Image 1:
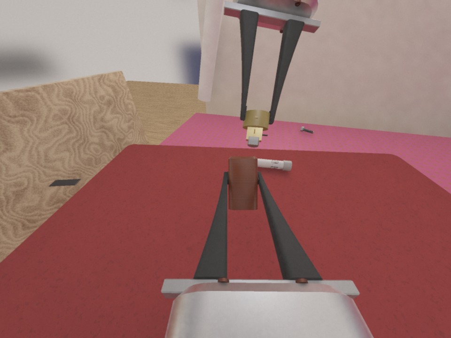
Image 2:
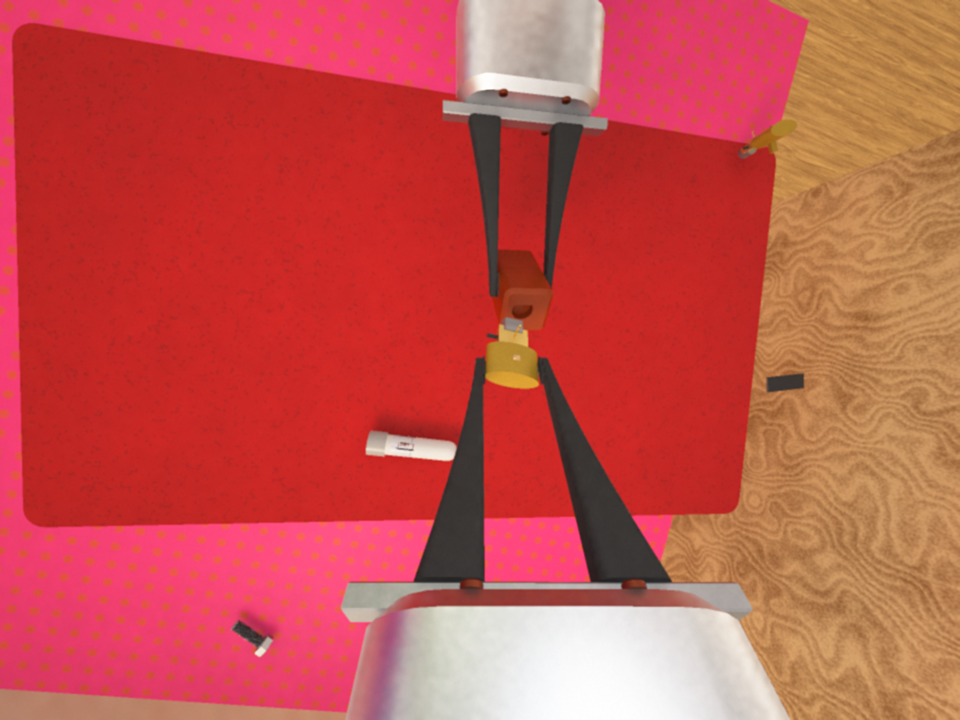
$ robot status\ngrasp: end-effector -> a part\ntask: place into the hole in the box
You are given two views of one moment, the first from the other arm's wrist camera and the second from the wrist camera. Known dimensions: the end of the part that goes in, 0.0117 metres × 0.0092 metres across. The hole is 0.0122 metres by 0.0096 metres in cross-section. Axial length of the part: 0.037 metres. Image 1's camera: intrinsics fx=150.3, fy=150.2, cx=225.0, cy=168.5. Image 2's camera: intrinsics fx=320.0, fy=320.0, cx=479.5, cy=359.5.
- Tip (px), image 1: (252, 145)
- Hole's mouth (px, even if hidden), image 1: (244, 157)
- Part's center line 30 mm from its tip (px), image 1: (256, 119)
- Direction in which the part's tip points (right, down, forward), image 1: [-0.16, 0.97, -0.17]
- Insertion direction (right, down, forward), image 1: [0.00, 1.00, 0.01]
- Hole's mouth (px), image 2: (522, 310)
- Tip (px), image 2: (512, 322)
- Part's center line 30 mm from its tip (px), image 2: (512, 367)
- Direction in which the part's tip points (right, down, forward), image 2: [0.06, -0.80, 0.59]
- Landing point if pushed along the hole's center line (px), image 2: (508, 310)
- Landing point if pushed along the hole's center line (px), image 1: (252, 157)

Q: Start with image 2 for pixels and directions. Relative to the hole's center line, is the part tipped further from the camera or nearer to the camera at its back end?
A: Further

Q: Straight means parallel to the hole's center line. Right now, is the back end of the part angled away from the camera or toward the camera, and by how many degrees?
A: Away from the camera, 6 degrees

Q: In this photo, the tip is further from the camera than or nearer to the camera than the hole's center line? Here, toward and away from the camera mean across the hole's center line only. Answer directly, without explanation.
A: Nearer

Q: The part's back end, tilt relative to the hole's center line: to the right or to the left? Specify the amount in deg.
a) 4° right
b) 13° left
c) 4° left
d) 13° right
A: b

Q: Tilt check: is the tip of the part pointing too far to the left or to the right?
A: right

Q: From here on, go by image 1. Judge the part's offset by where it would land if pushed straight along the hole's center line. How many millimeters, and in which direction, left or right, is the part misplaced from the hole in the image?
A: 8 mm, right

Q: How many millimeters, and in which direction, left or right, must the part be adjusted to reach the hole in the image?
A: 8 mm, left
